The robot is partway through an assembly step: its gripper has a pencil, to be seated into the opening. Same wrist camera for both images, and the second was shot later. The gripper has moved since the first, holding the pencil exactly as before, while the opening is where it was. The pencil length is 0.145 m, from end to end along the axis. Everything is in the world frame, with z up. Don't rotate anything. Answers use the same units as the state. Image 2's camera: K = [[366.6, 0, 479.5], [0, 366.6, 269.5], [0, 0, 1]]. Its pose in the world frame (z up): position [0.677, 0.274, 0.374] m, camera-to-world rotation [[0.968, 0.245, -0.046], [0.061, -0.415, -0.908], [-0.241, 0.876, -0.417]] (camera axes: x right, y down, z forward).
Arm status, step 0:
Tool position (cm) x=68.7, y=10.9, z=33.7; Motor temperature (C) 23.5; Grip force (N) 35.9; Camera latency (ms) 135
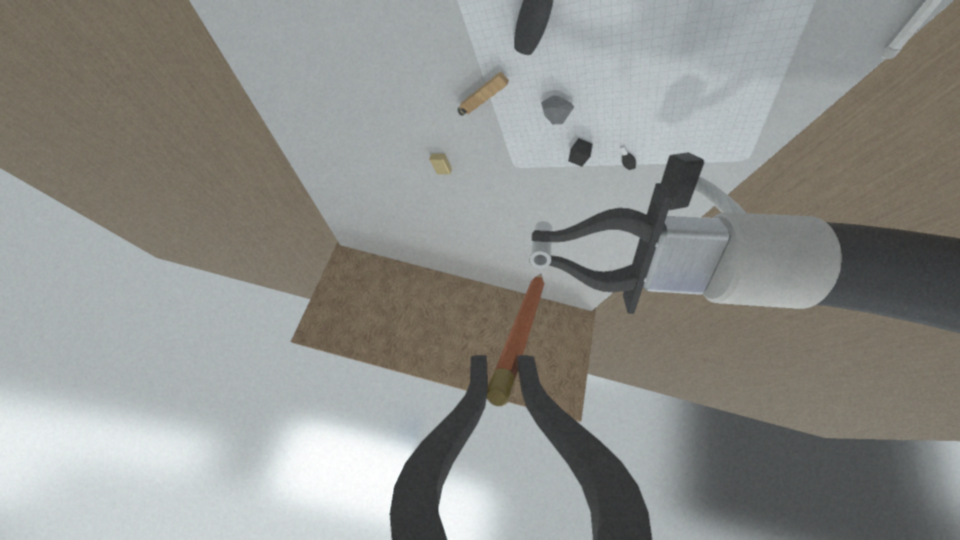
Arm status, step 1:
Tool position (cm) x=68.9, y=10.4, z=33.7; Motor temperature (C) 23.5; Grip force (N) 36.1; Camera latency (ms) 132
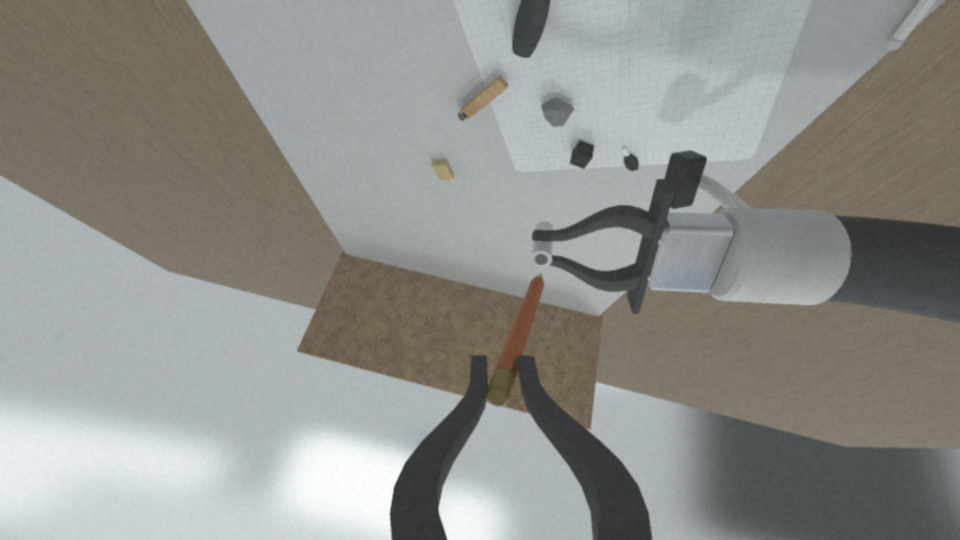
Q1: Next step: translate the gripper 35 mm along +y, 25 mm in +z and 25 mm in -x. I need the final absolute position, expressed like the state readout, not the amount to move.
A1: x=66.4, y=13.9, z=36.2
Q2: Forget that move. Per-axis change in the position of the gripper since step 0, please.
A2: x=0.2, y=-0.5, z=0.0
